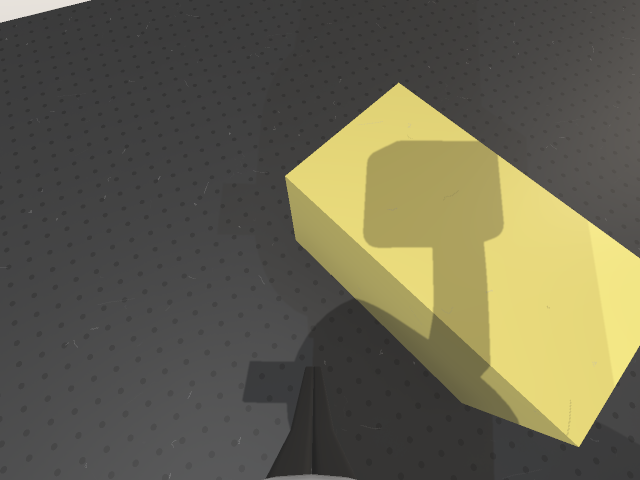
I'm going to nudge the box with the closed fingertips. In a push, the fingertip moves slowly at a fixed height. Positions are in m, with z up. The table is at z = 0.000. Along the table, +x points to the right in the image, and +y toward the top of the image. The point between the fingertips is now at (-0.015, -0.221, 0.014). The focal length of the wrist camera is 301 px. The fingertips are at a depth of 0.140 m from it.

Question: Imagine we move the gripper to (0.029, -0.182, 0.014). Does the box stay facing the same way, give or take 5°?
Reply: Yes
